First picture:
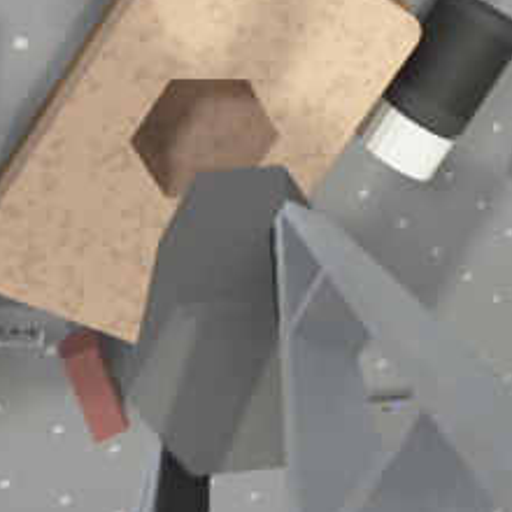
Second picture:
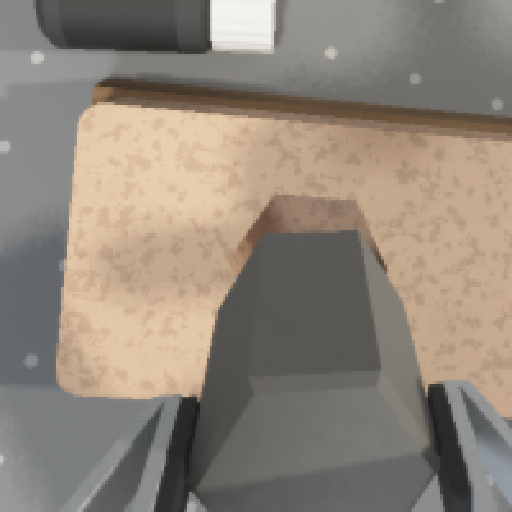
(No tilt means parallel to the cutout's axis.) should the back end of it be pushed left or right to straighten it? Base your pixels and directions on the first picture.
right

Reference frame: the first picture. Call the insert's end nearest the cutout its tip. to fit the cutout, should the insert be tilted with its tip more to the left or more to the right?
left

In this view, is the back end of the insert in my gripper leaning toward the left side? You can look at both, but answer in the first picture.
Yes

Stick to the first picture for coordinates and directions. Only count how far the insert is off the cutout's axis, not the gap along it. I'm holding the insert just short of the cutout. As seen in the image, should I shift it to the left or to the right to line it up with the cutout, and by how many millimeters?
To the left, 2.2 mm

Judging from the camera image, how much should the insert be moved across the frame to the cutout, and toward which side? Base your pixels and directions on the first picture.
2.2 mm toward the left

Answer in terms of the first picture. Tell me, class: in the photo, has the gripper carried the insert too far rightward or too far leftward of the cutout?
It has carried it too far rightward.

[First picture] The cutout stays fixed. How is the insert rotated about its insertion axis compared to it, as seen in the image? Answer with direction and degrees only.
counterclockwise 6.3 degrees

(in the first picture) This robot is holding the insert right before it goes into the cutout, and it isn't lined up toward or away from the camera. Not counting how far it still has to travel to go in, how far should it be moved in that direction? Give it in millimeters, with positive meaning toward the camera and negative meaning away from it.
+2.7 mm

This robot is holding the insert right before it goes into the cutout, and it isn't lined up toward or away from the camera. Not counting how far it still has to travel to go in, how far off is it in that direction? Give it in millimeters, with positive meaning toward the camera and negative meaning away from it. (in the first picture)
-2.7 mm

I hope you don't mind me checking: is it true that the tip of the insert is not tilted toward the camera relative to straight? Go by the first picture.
Yes

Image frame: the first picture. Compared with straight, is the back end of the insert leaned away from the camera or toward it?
Toward the camera
